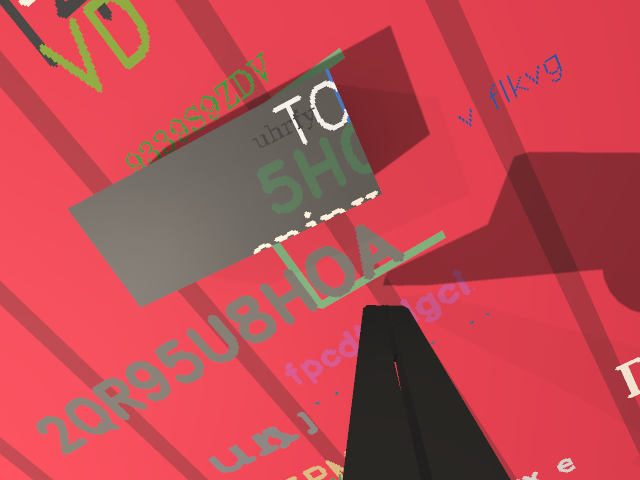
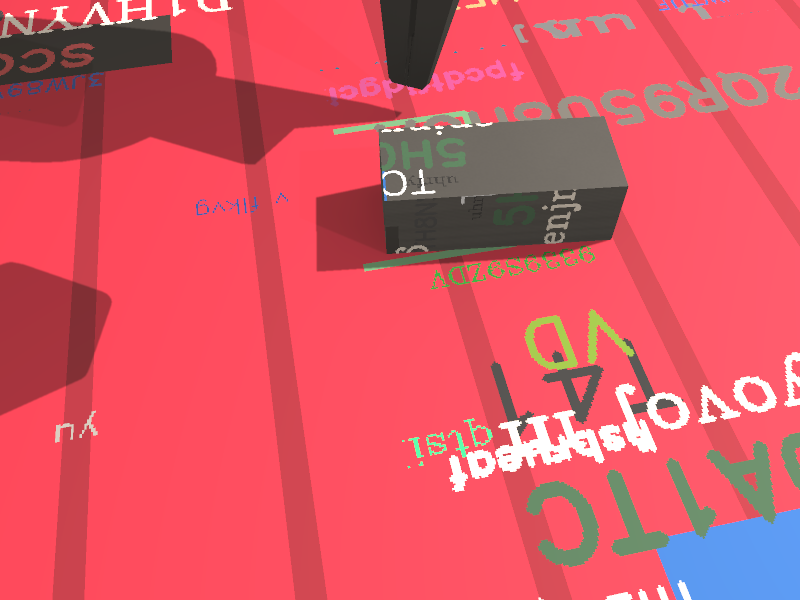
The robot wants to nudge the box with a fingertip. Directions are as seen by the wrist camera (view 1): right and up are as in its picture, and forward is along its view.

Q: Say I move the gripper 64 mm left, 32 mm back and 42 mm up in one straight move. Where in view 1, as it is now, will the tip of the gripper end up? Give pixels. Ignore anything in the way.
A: [114, 145]

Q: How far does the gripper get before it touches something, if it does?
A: About 37 mm

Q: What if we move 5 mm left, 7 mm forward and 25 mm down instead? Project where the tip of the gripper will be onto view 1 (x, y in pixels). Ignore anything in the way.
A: [364, 381]
